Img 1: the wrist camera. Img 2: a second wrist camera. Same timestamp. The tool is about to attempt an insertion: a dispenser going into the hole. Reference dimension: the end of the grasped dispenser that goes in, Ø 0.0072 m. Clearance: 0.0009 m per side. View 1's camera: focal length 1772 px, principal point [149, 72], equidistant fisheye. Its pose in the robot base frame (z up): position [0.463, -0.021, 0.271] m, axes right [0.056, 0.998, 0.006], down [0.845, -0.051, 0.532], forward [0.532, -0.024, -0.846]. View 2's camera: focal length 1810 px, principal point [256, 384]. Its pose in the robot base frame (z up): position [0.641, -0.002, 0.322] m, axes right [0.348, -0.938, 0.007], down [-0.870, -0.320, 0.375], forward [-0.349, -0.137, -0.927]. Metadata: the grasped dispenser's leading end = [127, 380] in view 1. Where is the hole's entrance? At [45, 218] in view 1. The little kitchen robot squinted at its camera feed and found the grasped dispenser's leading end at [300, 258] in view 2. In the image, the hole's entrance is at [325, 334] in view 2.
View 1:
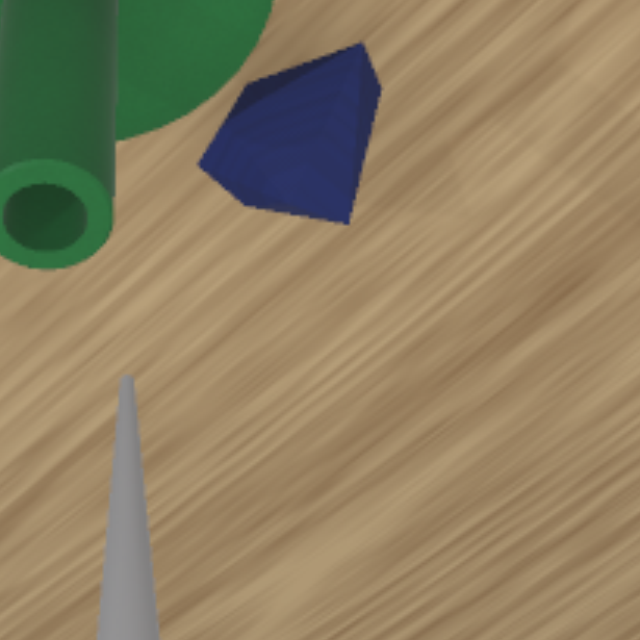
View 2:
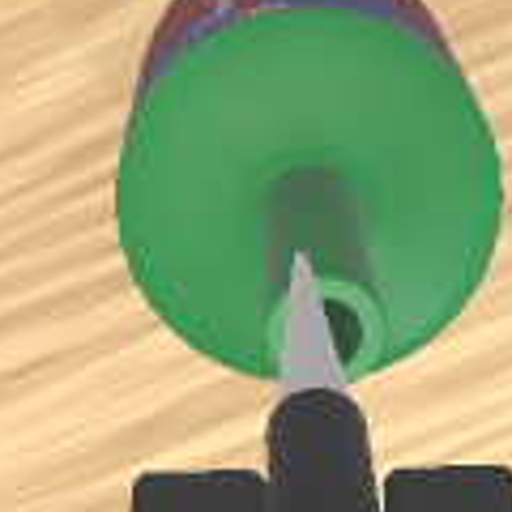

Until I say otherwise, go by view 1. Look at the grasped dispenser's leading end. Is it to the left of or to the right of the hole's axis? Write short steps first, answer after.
Tip at [127, 380], hole at [45, 218]
Gap along the axis ≈ 13.0 mm
Pushed straight in, it lands at [127, 300]
Its miss has a component of 85.5 px to the right
Scale that way ≈ 9.36 px/mm
Offset = 85.5 / 9.36 = 9.1 mm
Answer: right

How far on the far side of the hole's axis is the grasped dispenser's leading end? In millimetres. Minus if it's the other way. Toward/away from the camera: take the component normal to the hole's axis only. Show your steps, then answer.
View 1: tip at [127, 380], hole at [45, 218]
View 2: tip at [300, 258], hole at [325, 334]
Let g be the gap along the axis, d the offset away from view 1's camera, and s the offset to the right in view 1
s ≈ 9.1 mm
In view 1 it looks 16.1 mm out along the axis: 0.6 g + 0.8 d - 0.03 s = 16.1
In view 2 it looks -8.5 mm out along the axis: 0.35 g - 0.78 d - 0.52 s = -8.5
Solving: g = 13.0 mm, d = 10.7 mm
Answer: 10.7

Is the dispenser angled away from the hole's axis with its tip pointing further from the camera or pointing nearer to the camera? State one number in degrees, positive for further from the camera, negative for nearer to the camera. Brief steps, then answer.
Tip at [127, 380]
30 mm back along its center line: [128, 602]
If it were straight, that would be at [126, 600]
The difference has a component of 1.3 px further from the camera
At about 7.13 px/mm, that's 1.3 / 7.13 = 0.2 mm
Its rear end leans asin(0.2 / 30) = 0° that way
Answer: 0

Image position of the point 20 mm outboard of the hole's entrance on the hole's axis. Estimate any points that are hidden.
[36, 342]

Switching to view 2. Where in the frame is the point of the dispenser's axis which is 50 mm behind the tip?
[317, 441]

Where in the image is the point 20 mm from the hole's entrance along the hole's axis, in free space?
[333, 399]

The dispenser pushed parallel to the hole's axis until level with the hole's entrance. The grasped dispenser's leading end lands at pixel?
[297, 223]
